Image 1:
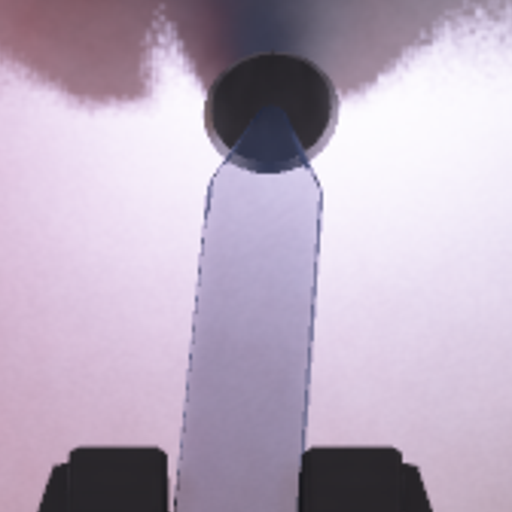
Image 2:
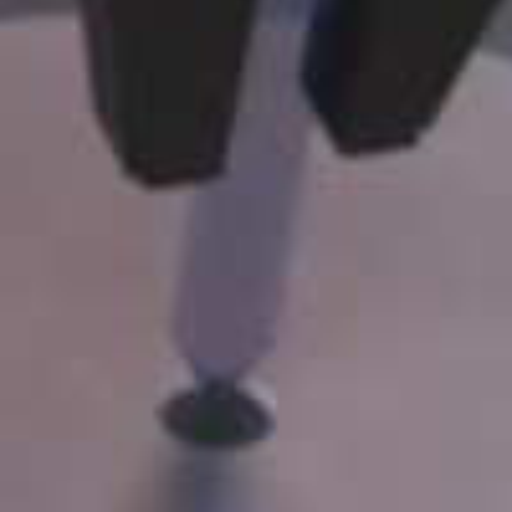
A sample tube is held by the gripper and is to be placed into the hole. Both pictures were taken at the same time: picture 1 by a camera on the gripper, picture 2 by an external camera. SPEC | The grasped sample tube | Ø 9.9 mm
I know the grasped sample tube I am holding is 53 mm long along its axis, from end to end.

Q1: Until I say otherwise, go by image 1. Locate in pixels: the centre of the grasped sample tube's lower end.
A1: (271, 116)

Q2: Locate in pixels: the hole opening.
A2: (271, 114)

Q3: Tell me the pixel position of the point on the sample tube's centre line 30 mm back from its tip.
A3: (246, 403)

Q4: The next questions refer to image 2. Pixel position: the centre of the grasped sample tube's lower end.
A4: (214, 388)

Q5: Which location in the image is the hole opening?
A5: (216, 411)

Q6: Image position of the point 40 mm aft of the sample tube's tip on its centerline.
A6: (262, 87)

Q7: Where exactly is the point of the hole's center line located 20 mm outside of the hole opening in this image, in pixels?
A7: (235, 235)

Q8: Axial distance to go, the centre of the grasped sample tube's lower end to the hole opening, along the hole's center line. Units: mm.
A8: 2.0 mm

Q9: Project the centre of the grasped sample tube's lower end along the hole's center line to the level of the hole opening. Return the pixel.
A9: (212, 405)

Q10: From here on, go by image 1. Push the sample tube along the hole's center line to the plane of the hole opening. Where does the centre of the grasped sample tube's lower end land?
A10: (271, 103)

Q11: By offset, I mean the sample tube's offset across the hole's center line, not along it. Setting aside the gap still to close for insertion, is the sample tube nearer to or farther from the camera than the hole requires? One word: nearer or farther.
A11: nearer

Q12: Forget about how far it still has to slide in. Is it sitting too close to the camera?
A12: Yes

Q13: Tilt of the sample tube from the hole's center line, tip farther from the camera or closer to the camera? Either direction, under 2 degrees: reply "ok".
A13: Closer

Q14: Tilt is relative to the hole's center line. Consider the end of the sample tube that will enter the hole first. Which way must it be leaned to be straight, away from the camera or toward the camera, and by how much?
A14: Away from the camera, 13°

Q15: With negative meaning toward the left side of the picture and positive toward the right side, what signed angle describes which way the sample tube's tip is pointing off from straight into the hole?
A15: +4°

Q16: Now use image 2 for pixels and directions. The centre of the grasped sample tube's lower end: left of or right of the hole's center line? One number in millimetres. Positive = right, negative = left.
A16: -0.4
